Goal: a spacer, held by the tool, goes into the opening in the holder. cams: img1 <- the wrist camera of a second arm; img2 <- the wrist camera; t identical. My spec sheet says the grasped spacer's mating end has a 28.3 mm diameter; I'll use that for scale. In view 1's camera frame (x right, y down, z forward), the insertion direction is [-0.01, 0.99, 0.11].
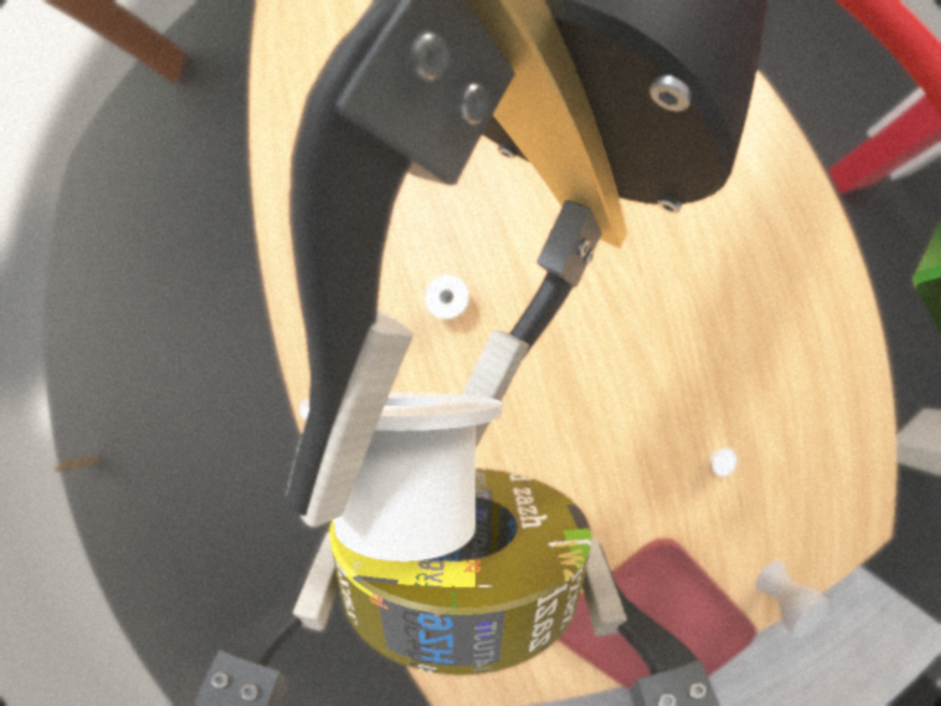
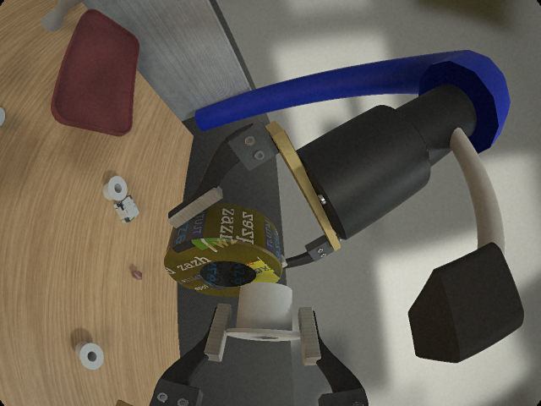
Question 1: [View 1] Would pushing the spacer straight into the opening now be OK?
Not yet. Tilt the spacer's tail end 8 degrees closer to the camera, pivoting on its leading end. Shift the spacer 11.4 mm right and 17.8 mm farther from the camera. Then guide it straight in.
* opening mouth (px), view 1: [454, 523]
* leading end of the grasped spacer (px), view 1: [404, 525]
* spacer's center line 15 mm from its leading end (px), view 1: [402, 456]
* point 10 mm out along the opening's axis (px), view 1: [454, 490]
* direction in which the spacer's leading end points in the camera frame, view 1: [-0.01, 1.00, -0.03]
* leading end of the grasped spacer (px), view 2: [266, 291]
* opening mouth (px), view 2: [228, 275]
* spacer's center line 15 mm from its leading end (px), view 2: [264, 317]
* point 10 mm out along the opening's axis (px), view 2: [227, 291]
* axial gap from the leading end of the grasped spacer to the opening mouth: 11.3 mm
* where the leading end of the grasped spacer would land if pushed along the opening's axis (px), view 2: [264, 273]
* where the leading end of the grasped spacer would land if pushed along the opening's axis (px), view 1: [408, 566]

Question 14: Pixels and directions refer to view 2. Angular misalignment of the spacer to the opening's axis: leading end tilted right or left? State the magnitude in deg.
6 degrees right
